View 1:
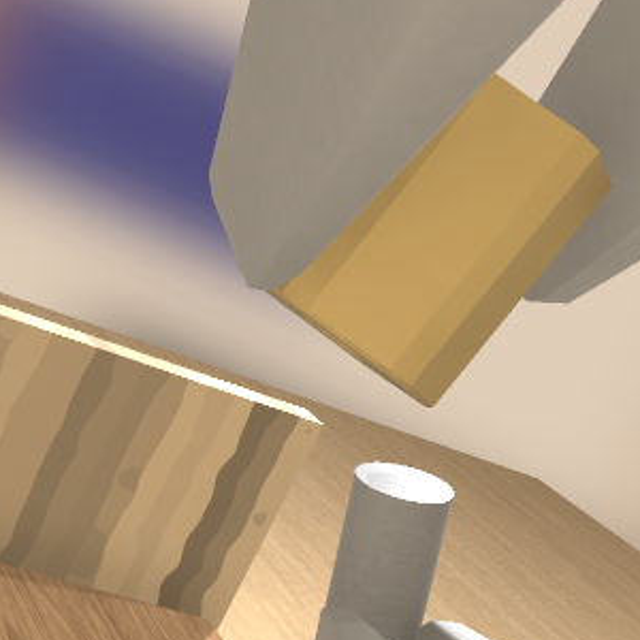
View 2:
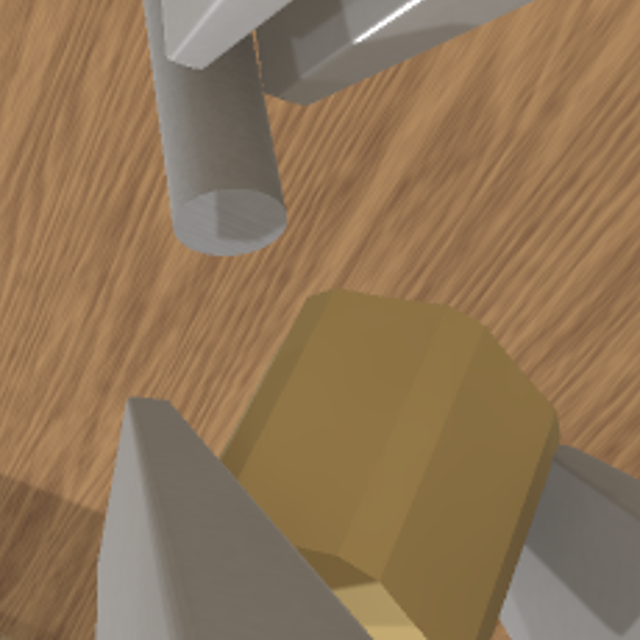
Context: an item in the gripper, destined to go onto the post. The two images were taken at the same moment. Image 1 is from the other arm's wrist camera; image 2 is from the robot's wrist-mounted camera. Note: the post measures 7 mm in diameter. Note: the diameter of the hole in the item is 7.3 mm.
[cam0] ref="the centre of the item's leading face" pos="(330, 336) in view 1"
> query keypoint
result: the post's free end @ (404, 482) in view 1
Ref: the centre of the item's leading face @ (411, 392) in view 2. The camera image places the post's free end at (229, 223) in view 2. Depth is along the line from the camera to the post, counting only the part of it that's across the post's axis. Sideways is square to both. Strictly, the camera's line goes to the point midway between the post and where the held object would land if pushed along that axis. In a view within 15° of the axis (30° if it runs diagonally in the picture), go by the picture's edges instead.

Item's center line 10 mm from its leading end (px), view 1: (422, 220)
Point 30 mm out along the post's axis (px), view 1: (499, 74)
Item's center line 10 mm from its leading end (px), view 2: (355, 518)
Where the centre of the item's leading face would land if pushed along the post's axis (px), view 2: (374, 235)
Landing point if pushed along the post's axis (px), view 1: (298, 484)
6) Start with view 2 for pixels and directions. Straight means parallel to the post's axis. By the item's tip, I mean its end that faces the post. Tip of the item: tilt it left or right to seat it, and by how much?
Left by 26°
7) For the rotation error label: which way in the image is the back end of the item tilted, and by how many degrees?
Left, 26°
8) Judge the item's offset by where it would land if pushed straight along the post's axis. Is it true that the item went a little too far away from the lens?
Yes
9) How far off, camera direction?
3.5 mm too far from the camera.
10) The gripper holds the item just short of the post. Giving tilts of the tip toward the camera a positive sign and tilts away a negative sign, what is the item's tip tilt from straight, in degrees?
-16°
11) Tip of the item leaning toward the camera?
No
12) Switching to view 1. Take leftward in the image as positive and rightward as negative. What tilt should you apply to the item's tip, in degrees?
-25°
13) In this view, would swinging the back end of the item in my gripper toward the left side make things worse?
No
